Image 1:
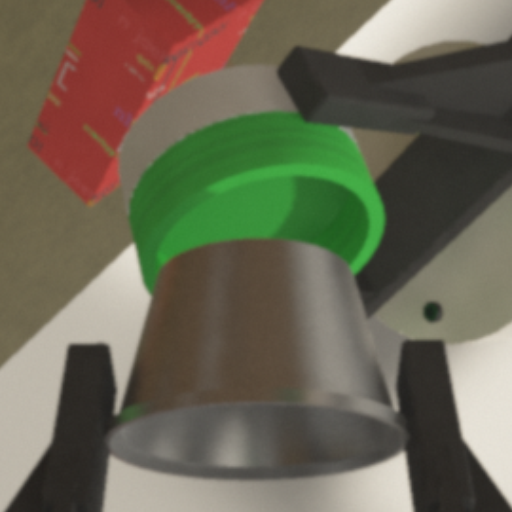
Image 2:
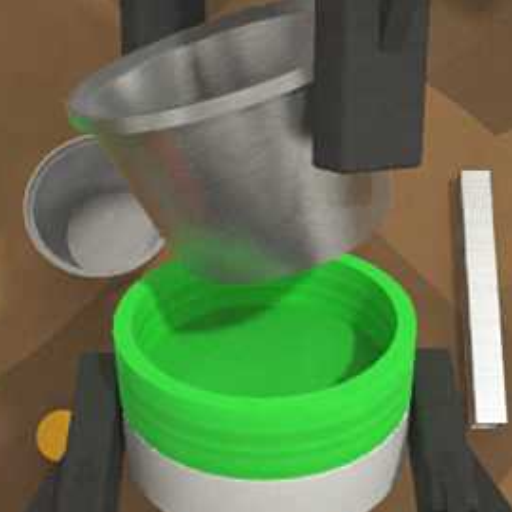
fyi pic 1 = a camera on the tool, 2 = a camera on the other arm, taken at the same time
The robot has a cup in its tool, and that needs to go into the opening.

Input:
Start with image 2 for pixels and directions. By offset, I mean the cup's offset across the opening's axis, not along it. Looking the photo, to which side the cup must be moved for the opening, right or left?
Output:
Left
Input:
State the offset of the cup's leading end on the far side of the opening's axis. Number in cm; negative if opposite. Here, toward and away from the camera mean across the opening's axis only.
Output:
0.73
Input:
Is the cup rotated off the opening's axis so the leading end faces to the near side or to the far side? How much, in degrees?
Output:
5° to the near side
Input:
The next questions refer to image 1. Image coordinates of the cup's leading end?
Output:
(254, 281)
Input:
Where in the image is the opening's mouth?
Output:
(264, 250)
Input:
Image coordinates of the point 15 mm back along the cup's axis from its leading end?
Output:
(255, 368)
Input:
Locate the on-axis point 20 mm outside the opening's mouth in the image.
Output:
(293, 345)
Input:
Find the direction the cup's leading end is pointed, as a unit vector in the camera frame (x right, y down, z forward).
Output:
[-0.01, -0.91, 0.42]
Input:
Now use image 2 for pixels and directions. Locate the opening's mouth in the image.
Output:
(264, 315)
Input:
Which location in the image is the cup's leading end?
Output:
(285, 227)
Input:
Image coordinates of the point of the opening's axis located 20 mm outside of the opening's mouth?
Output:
(262, 193)
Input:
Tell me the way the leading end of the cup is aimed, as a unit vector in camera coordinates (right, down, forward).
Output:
[0.29, 0.85, 0.44]
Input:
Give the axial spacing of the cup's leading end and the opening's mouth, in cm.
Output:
1.06
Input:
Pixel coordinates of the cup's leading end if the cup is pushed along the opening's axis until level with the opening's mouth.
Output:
(285, 288)
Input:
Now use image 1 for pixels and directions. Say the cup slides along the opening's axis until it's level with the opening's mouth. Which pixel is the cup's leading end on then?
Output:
(240, 232)
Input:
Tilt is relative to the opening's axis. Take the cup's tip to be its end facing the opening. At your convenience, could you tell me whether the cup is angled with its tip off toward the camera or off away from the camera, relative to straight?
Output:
Toward
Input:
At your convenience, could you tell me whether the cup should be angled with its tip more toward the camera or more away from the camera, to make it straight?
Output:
Away
